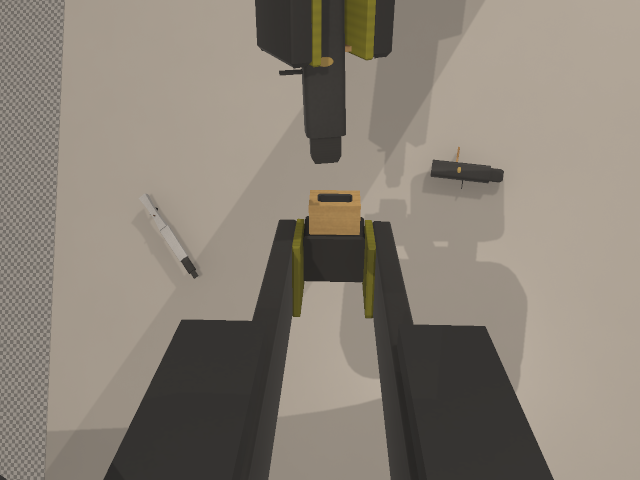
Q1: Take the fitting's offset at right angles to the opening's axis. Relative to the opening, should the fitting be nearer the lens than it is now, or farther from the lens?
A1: Farther

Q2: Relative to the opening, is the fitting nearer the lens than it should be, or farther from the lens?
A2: Nearer

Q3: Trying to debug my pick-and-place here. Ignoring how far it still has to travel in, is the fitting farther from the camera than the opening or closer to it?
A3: Closer

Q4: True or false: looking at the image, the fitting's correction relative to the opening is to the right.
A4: True

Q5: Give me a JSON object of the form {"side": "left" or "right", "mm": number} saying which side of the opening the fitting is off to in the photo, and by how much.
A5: {"side": "left", "mm": 3}

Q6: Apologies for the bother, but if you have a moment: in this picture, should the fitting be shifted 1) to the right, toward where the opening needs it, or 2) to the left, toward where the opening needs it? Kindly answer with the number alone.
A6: 1

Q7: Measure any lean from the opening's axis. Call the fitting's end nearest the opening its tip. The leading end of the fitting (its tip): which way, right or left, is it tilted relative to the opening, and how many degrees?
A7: Right, 2°

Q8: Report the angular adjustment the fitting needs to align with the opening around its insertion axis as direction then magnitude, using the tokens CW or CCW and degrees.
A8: CW 9

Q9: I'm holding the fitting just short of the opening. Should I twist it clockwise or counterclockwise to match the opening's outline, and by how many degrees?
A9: Clockwise, 9 degrees.

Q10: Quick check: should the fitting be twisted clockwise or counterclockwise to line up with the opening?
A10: clockwise

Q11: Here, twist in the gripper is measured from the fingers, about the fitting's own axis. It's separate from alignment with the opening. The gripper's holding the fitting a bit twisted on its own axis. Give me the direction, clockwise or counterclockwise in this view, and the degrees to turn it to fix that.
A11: Counterclockwise, 20°

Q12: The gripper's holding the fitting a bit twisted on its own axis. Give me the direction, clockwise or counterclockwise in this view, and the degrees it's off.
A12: Clockwise, 20°

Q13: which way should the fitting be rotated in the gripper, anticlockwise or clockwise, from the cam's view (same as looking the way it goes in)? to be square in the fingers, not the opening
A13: anticlockwise
